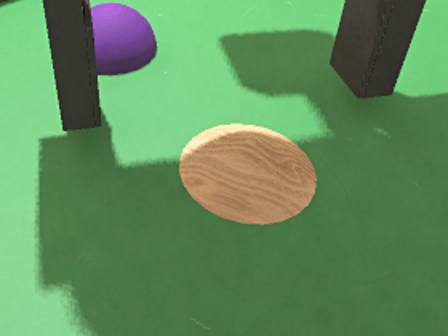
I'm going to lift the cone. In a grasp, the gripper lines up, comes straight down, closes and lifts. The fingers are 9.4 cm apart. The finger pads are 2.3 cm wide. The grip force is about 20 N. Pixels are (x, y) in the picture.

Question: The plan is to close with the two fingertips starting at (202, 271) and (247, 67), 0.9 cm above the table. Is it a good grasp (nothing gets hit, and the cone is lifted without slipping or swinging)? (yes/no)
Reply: no
